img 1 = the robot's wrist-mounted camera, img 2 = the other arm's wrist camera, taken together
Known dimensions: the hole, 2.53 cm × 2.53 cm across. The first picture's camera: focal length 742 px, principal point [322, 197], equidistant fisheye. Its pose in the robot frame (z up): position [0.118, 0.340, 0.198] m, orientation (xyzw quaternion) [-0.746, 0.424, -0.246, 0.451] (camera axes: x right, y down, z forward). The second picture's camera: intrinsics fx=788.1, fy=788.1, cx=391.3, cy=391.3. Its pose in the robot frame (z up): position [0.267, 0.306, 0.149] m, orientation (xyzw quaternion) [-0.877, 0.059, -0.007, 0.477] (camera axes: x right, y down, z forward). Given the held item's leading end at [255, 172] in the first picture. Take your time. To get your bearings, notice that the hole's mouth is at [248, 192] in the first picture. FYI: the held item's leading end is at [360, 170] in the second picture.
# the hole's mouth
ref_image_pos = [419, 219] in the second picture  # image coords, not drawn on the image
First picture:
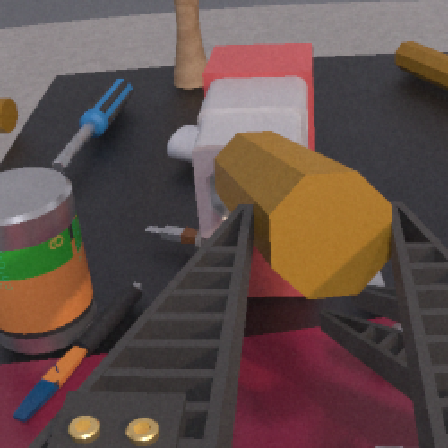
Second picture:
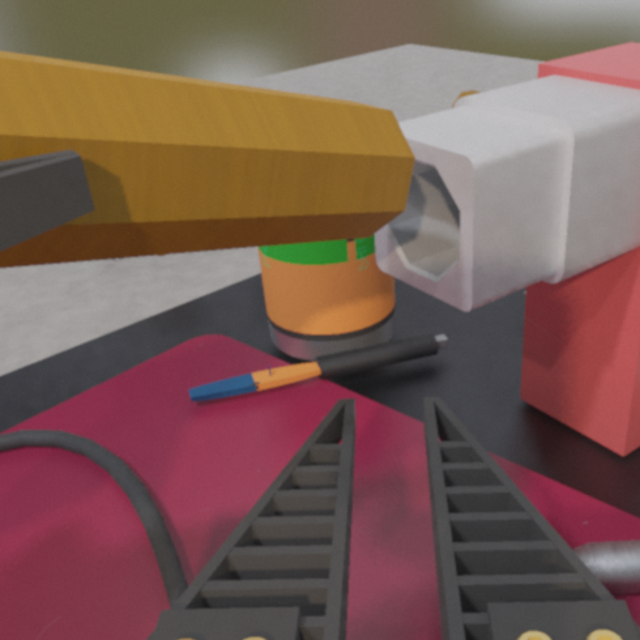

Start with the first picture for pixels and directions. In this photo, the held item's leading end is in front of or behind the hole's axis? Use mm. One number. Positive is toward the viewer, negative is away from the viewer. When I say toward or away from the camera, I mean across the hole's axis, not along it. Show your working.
The first picture: leading end at [255, 172], hole at [248, 192]
The second picture: leading end at [360, 170], hole at [419, 219]
Let g be the gap along the axis, d the offset away from the first picture's camera, and s the offset to the right in the first picture
s ≈ 1.3 mm
In the first picture it looks -6.3 mm out along the axis: 0.47 g + 0.88 d - 0.01 s = -6.3
In the second picture it looks 8.2 mm out along the axis: 0.8 g + 0.36 d - 0.47 s = 8.2
Solving: g = 18.7 mm, d = -17.1 mm
So: +17.1
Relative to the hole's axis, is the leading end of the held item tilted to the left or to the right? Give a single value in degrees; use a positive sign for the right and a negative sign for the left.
-11
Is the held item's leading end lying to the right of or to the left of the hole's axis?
Right
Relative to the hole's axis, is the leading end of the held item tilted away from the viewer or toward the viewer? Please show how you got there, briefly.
Leading end at [255, 172]
50 mm back along its center line: [294, 204]
If it were straight, that would be at [241, 265]
The difference has a component of 60.1 px toward the viewer
At about 3.64 px/mm, that's 60.1 / 3.64 = 16.5 mm
Its tail end leans asin(16.5 / 50) = 19° that way, so its leading end points away from the viewer
So: Away
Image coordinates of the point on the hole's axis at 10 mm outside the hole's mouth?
[245, 207]
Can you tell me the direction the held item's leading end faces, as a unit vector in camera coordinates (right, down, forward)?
[-0.27, -0.18, 0.95]
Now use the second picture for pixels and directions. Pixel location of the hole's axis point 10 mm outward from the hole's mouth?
[384, 231]
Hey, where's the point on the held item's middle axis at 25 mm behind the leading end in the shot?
[272, 167]
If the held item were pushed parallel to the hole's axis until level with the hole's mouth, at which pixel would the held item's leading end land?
[431, 149]
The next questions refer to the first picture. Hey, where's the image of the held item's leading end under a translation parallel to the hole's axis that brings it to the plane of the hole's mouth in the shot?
[259, 146]
